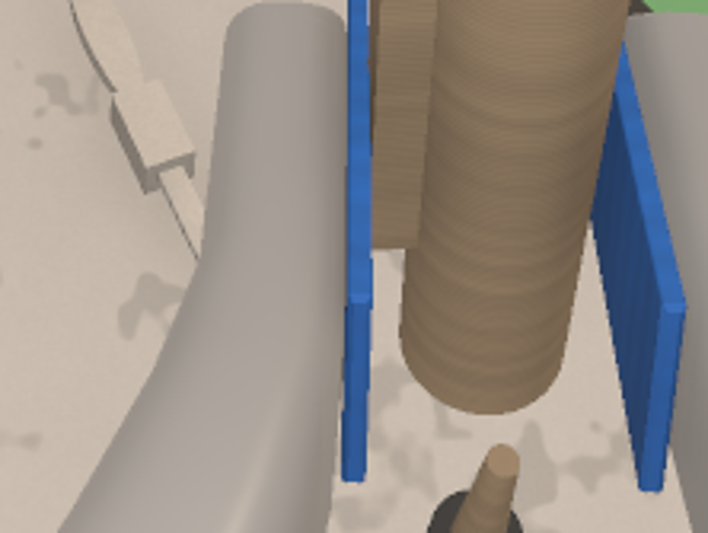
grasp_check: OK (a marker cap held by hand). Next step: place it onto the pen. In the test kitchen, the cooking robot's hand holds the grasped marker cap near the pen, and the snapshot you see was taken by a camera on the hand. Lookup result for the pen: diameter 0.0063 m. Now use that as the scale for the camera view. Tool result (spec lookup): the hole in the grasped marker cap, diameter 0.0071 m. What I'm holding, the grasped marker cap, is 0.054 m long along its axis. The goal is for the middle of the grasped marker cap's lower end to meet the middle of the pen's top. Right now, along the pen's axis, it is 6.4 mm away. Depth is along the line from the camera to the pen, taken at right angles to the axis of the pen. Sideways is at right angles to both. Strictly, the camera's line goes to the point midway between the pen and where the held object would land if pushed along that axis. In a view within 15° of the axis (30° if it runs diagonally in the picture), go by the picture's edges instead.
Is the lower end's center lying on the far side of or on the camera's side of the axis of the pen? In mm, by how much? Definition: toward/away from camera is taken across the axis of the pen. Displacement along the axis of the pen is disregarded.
far side, 2 mm
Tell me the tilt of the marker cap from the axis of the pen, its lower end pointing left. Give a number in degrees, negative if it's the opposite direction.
-5
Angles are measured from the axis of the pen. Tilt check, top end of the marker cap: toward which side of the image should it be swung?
Right
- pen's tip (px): (503, 460)
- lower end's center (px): (481, 339)
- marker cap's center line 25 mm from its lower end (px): (520, 40)
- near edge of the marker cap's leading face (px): (457, 412)
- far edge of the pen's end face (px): (508, 445)
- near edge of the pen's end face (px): (498, 475)
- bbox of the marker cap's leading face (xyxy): [399, 266, 564, 417]
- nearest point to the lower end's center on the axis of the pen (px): (523, 401)
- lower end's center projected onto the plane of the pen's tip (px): (463, 399)
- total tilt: 5°
